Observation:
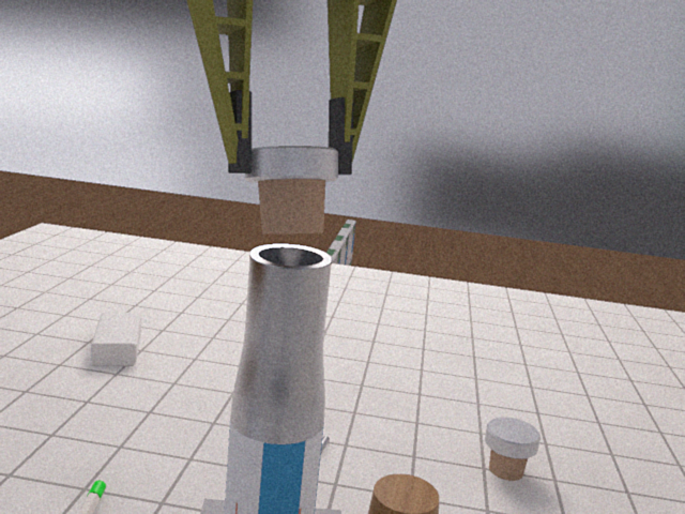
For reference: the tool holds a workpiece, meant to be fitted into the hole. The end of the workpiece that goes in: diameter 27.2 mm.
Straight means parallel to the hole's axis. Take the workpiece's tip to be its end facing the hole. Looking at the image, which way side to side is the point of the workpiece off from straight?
Right

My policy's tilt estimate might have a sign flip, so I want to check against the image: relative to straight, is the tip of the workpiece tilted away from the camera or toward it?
The tip is tilted toward the camera.
